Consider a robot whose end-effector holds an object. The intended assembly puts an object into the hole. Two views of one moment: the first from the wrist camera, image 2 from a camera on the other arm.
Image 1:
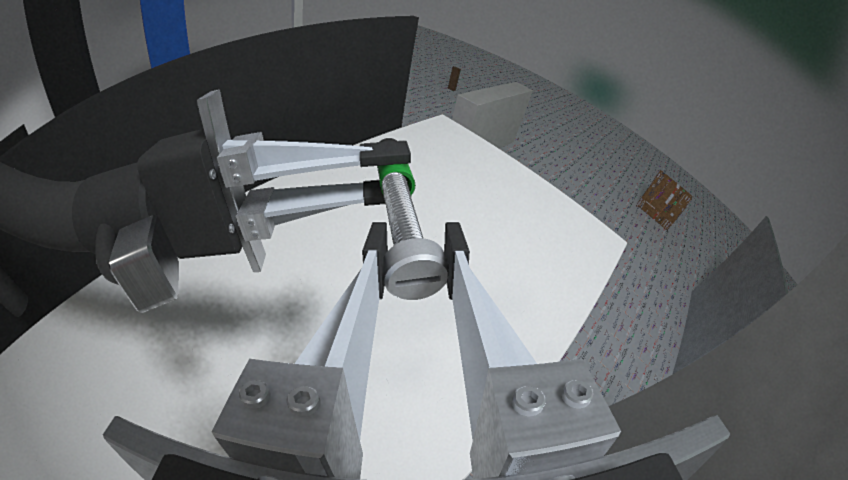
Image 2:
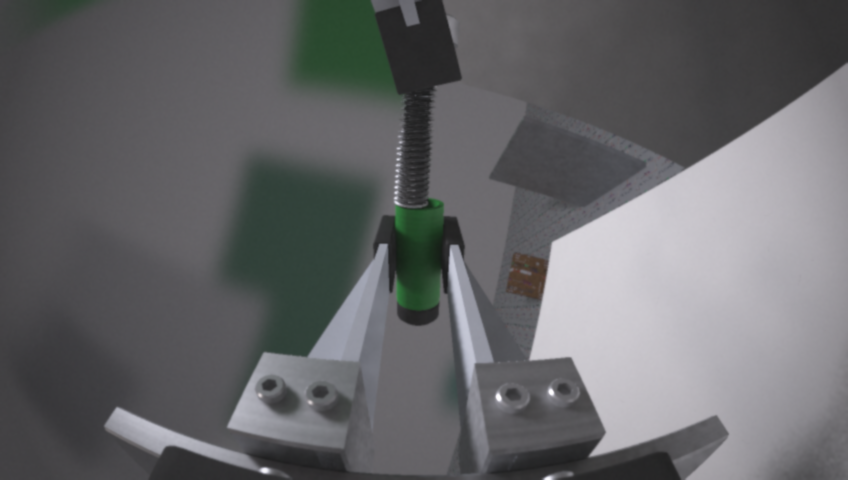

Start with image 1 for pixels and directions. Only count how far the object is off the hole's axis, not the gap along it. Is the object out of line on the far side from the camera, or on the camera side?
On the camera side, 3 mm.
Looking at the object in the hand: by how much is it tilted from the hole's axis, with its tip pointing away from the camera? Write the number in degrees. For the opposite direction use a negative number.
-3
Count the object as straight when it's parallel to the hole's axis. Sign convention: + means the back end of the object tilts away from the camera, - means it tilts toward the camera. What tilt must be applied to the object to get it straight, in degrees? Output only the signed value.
-3
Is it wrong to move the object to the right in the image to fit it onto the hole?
No
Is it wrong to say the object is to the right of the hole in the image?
Yes
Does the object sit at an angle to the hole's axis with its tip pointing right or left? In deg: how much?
right, 1 degree
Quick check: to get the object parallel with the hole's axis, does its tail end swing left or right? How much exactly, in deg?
right, 1 degree
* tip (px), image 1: [393, 182]
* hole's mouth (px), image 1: [398, 186]
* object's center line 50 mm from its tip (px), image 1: [411, 253]
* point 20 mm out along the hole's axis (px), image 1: [404, 208]
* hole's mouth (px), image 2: [419, 203]
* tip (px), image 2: [411, 203]
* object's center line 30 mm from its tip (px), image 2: [417, 116]
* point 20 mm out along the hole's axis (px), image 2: [420, 146]
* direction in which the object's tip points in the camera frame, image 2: [-0.07, 0.92, 0.38]
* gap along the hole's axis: 0 mm
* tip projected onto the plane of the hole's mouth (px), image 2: [411, 204]
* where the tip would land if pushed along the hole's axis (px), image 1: [393, 182]
